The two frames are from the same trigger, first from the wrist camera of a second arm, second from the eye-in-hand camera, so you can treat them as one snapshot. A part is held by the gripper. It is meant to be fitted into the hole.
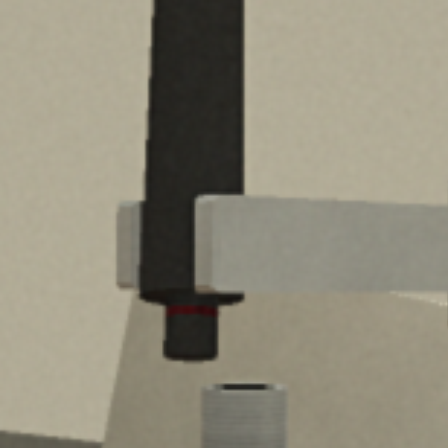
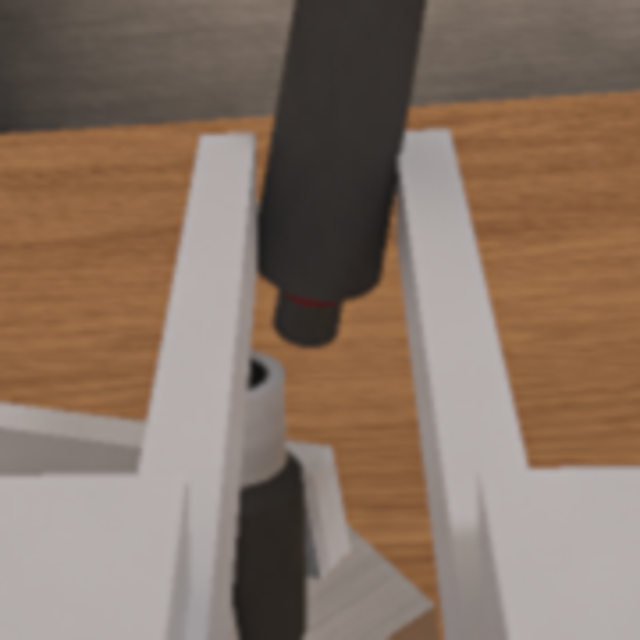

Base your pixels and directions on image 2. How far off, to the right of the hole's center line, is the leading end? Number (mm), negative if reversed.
6

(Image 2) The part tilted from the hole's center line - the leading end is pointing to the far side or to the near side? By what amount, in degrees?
Far side, 8 degrees

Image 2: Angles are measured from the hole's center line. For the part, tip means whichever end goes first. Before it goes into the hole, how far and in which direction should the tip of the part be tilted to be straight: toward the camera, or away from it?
8° toward the camera

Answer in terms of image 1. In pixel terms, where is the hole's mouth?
(244, 386)

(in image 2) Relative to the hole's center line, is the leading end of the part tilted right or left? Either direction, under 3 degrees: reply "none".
Left

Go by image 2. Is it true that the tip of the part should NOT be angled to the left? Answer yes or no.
yes

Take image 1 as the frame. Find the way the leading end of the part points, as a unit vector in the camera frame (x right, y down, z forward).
[-0.01, 0.97, -0.24]

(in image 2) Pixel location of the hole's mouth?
(231, 374)

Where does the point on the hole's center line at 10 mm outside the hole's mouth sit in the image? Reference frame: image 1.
(244, 287)

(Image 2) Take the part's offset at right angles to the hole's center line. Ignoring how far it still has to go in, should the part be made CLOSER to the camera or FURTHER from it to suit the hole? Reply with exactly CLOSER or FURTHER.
CLOSER

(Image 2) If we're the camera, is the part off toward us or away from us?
away from us

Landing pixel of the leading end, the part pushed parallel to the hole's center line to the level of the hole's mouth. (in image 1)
(190, 383)

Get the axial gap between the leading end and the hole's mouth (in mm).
3 mm

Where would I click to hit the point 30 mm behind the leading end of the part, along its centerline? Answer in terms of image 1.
(196, 84)

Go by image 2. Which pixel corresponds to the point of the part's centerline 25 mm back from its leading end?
(350, 59)

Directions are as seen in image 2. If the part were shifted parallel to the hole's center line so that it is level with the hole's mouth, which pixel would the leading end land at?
(305, 358)

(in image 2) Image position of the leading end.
(305, 329)

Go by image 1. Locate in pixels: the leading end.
(190, 358)

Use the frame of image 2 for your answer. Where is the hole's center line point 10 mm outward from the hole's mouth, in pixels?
(227, 259)

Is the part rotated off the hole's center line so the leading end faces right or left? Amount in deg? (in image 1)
Left, 1 degree

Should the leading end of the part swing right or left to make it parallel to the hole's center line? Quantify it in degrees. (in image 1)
Right, 1 degree
